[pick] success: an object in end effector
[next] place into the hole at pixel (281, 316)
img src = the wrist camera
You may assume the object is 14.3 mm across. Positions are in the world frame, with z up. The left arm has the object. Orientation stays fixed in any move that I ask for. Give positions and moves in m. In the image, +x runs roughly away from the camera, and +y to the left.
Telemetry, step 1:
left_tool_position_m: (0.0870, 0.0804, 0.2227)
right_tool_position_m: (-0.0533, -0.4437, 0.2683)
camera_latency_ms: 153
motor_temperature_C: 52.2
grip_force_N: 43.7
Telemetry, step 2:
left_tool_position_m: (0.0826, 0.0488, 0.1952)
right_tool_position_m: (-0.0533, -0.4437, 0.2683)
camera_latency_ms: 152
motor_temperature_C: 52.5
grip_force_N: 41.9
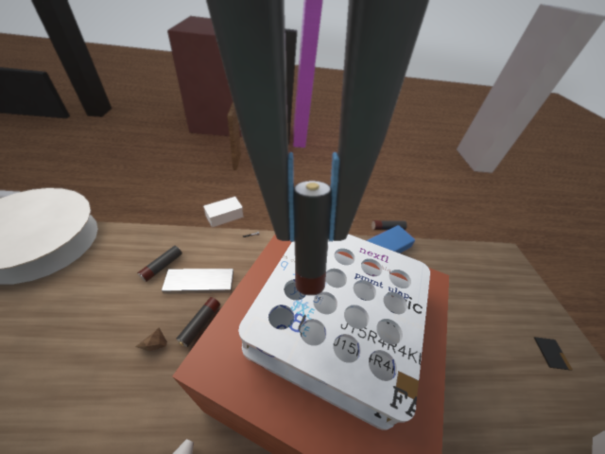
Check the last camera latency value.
152 ms
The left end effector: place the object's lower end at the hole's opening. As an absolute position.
(0.0818, 0.0609, 0.1606)
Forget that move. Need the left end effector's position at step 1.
(0.0870, 0.0804, 0.2227)
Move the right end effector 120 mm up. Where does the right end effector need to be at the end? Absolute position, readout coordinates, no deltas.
(-0.0533, -0.4437, 0.3883)
